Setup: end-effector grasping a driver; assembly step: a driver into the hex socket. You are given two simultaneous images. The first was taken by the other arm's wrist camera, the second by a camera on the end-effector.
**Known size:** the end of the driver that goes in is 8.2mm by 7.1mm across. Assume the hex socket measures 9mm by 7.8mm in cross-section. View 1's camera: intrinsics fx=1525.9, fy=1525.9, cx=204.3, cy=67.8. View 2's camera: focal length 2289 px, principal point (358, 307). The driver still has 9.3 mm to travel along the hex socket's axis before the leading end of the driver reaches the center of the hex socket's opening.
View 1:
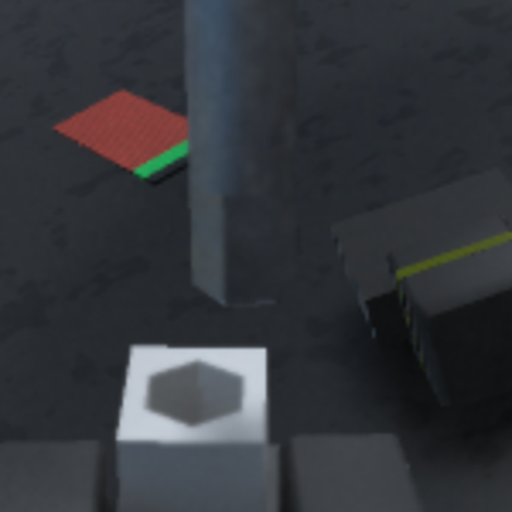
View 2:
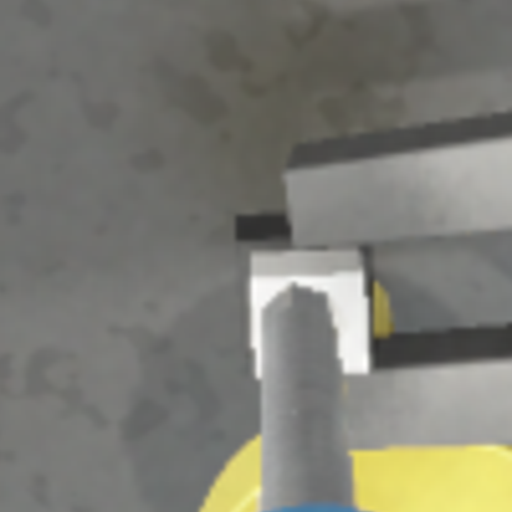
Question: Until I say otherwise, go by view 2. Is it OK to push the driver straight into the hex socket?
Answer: Not yet. Roll the driver 20.0° anticlockwise, as seen from its back end. Shift the driver 1 mm to the right and 4 mm away from the viewer. Then slide it straight in.
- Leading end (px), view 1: (244, 284)
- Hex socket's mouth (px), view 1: (194, 392)
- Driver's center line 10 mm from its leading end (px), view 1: (242, 171)
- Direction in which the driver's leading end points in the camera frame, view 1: [0.02, 0.92, 0.39]
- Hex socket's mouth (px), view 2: (309, 325)
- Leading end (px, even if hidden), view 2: (298, 315)
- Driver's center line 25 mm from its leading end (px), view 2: (302, 391)
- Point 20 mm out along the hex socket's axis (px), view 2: (316, 382)
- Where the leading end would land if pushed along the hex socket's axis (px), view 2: (296, 291)
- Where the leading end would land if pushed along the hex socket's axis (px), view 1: (245, 383)
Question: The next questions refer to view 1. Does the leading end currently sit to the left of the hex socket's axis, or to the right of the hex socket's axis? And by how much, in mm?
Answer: 4 mm right
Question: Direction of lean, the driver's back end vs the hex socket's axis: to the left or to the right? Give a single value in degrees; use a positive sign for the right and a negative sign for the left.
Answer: 0.1
